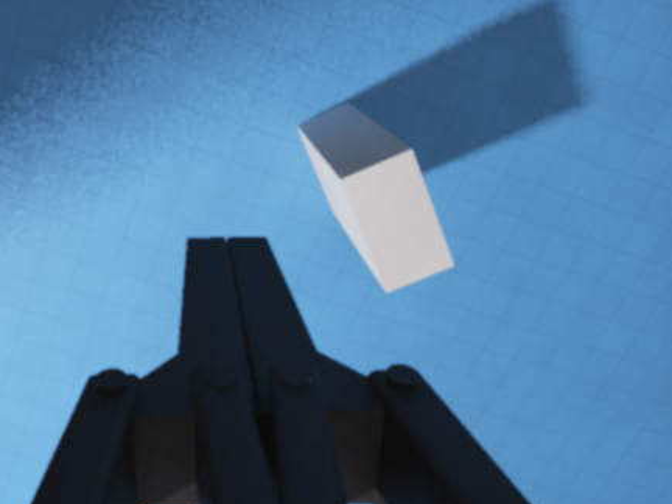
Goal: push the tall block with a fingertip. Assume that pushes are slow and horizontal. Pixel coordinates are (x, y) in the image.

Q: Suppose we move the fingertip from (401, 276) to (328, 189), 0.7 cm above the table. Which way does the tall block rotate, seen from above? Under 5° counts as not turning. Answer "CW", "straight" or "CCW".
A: CW
